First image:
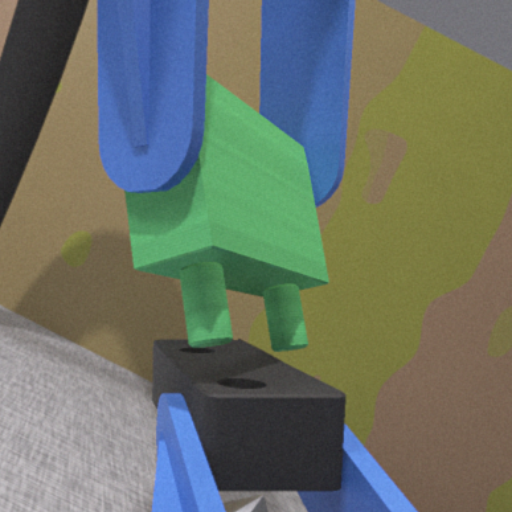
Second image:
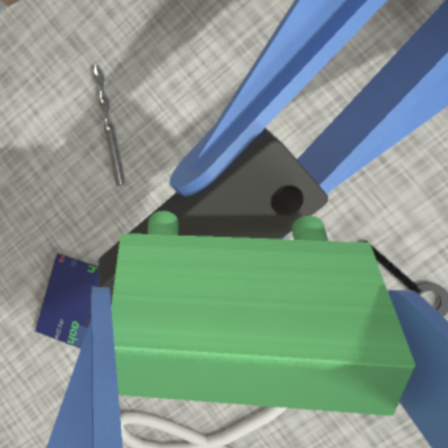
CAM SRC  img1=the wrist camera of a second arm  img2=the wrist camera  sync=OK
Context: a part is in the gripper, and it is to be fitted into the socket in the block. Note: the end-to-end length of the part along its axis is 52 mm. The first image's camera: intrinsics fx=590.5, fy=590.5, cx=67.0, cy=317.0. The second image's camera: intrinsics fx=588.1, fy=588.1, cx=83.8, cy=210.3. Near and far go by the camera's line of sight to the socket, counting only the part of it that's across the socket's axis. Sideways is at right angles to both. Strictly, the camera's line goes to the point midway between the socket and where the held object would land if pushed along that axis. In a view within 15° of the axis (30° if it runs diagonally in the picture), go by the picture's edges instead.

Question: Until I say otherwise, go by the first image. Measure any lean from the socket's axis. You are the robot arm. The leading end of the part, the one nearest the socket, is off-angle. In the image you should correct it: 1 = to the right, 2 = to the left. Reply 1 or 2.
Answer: 2
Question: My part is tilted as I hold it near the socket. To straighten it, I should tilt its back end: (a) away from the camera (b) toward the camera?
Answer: b
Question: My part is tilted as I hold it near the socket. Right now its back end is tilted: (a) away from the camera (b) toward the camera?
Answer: a
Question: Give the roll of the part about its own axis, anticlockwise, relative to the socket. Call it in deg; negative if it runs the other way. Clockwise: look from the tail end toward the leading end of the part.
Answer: -41.4
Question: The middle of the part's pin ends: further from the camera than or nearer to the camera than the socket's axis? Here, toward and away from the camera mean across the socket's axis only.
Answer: Nearer
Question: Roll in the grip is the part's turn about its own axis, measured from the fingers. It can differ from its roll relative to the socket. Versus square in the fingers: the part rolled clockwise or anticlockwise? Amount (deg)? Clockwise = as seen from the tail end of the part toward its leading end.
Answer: Anticlockwise, 4.4 deg
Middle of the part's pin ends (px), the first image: (255, 347)
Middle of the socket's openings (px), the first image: (216, 364)
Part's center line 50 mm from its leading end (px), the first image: (221, 133)
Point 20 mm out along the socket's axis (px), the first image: (218, 275)
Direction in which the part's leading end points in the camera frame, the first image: [0.10, 0.98, -0.17]
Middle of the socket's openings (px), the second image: (232, 243)
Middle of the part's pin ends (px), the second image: (234, 223)
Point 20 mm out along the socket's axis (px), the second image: (250, 277)
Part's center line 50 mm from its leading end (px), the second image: (249, 373)
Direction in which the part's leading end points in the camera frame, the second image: [0.13, -0.61, 0.78]
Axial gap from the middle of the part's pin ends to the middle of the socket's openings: 4.7 mm
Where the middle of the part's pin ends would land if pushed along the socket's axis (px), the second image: (230, 217)
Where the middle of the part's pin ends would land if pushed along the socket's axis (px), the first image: (254, 368)
